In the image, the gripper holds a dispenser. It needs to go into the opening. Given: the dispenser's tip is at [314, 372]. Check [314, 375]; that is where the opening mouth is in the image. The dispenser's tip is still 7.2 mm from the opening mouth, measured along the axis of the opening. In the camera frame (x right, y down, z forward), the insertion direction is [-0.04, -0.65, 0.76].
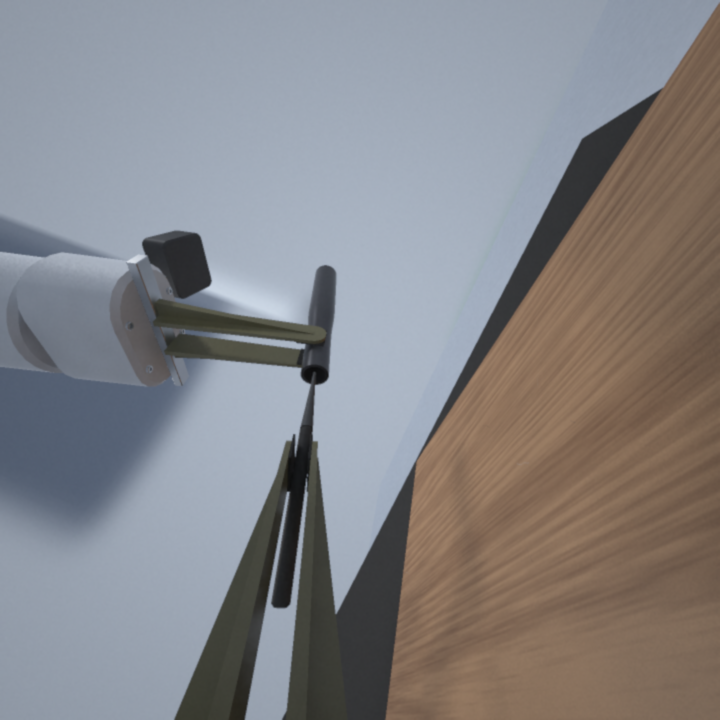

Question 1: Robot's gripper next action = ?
Tilt the dispenser's tail end 4° towards the camera, pivoting on its tip. Shift the dispenser 9 mm away from the camera. Then push it straight in.

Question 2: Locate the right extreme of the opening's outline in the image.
[325, 376]

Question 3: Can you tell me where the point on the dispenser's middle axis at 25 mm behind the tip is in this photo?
[309, 407]

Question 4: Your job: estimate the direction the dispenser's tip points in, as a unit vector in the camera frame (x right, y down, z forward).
[0.00, -0.70, 0.71]

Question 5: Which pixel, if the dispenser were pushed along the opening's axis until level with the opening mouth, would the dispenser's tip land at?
[315, 364]

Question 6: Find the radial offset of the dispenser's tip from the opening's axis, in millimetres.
9
